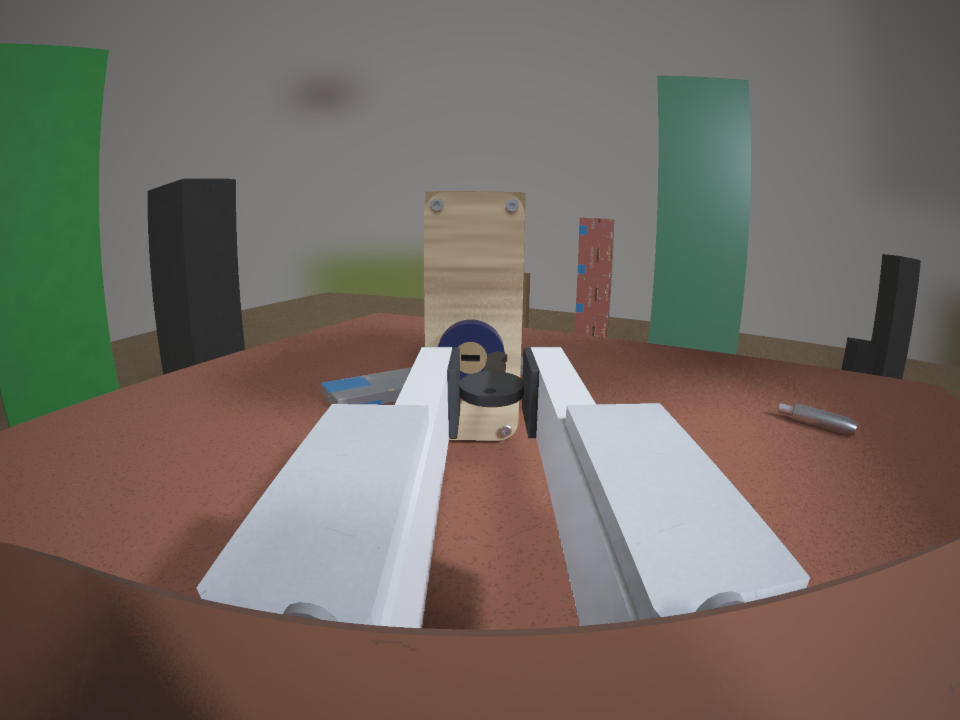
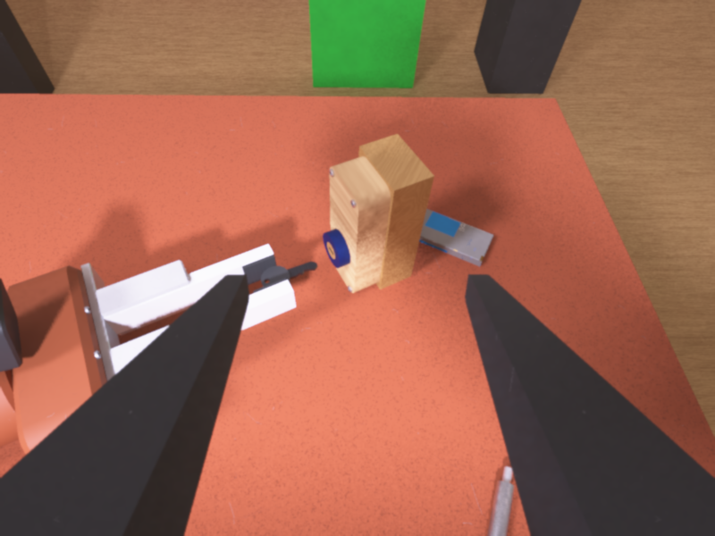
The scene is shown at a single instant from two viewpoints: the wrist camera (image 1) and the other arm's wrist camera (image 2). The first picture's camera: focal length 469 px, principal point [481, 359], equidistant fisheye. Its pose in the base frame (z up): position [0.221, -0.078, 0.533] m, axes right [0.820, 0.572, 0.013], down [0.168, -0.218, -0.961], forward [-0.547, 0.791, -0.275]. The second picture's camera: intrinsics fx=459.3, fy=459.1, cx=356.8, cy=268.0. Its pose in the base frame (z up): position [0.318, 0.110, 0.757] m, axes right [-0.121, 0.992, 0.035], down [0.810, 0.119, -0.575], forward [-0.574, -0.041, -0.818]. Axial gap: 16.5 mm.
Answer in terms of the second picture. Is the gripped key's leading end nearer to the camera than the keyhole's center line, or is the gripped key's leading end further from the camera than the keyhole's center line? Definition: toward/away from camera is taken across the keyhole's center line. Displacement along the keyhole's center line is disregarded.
Nearer
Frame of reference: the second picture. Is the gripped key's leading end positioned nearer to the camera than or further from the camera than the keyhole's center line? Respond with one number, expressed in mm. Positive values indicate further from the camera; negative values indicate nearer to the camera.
-11.3
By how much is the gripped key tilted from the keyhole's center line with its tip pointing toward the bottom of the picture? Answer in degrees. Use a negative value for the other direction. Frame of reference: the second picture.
3
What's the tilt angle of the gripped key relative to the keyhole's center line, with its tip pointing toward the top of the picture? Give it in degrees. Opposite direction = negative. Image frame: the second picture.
-3
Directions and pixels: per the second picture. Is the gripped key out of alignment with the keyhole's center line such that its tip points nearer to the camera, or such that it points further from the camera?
Nearer
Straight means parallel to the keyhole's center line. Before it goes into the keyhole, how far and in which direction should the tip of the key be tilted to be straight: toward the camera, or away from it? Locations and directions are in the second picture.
7° away from the camera
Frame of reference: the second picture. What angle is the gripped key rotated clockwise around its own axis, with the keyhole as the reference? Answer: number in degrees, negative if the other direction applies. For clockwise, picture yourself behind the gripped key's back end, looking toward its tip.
-1
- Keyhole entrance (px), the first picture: [470, 358]
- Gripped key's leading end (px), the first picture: [499, 354]
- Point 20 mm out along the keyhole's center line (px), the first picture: [469, 372]
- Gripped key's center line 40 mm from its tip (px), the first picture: [488, 399]
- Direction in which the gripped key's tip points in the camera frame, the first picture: [0.11, -0.35, 0.93]
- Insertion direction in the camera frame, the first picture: [0.00, -0.27, 0.96]
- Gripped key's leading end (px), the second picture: [317, 264]
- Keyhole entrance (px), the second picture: [331, 250]
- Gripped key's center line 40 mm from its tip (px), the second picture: [264, 283]
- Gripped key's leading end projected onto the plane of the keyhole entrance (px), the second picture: [337, 256]
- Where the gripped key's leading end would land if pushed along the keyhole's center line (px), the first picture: [497, 344]
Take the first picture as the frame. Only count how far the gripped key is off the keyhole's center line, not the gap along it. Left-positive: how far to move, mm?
11.3 mm
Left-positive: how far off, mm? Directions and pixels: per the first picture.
-11.3 mm
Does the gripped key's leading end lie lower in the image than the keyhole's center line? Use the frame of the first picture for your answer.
No
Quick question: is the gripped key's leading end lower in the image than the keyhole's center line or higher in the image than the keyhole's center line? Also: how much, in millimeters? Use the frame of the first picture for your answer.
Higher, 5.9 mm
